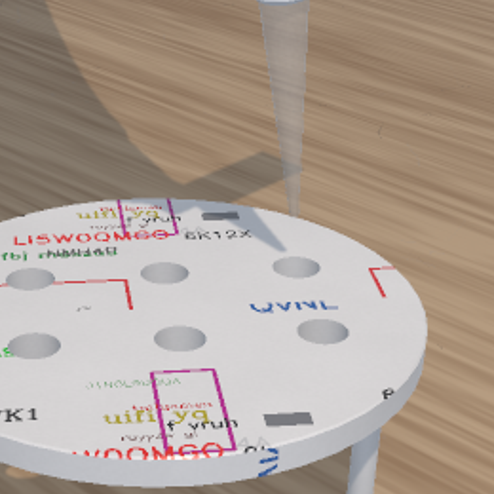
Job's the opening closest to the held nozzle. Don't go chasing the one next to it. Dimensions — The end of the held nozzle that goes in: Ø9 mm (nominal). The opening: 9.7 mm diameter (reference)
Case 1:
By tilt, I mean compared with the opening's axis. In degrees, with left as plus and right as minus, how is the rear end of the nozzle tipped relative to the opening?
+6°
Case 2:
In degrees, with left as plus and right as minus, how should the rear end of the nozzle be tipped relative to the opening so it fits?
-6°
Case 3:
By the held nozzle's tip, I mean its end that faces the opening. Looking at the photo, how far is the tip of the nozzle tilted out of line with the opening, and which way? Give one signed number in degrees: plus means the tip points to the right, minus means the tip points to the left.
6°
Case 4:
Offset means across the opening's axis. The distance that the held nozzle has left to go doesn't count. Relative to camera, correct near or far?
Near
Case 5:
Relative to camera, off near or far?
Far
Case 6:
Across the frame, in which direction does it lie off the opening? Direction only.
left
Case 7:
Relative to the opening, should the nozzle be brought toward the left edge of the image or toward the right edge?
It should be brought toward the right edge.
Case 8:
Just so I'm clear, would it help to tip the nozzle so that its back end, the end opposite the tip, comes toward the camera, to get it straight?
No
